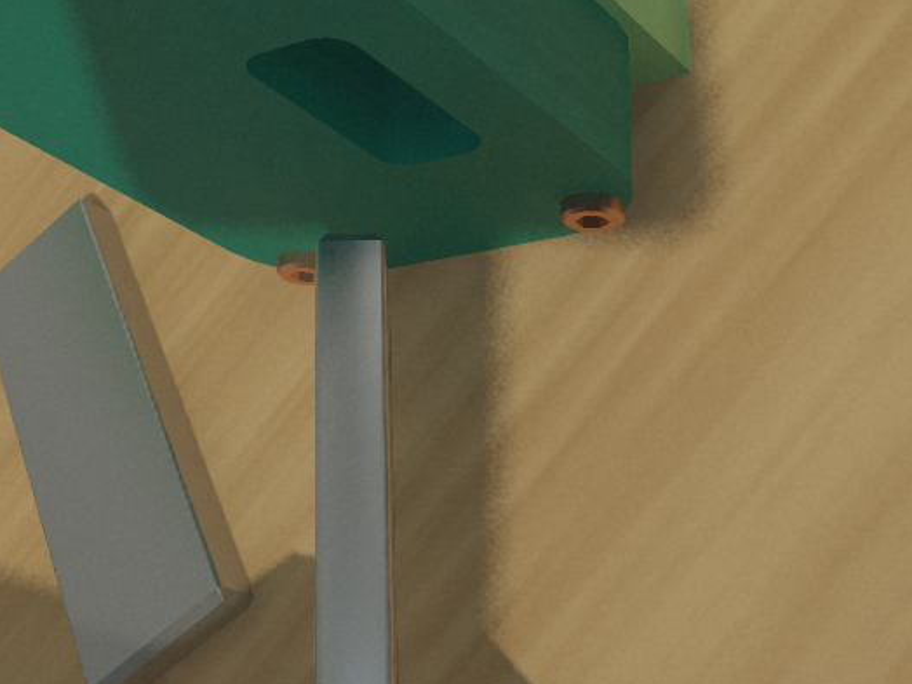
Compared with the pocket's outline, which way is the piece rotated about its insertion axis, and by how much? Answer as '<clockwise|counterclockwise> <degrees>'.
clockwise 32.4
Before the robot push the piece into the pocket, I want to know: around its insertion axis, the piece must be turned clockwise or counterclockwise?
Counterclockwise
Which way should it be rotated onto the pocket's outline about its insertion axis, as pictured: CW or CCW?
CCW
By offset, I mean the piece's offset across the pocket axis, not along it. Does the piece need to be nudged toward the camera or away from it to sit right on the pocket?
Toward it
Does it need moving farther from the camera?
No.
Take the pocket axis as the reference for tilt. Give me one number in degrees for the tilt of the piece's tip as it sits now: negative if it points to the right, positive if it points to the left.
+3.8°
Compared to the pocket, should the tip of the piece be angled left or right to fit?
Right.
